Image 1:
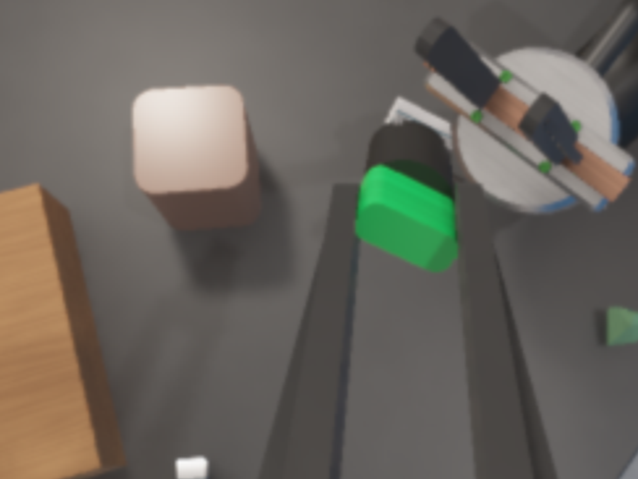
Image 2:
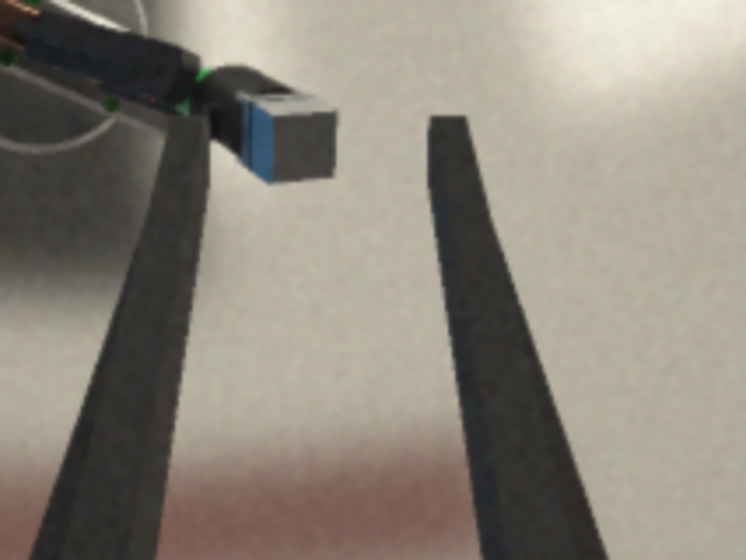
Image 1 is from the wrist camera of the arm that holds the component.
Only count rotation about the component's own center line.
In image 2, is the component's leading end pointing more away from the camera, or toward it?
toward
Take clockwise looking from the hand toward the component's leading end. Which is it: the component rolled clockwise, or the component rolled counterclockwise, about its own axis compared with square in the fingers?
clockwise
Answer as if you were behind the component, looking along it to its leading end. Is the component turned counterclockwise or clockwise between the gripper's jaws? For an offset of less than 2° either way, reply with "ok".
clockwise
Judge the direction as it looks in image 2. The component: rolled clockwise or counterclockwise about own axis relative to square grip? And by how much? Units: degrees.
counterclockwise, 28°
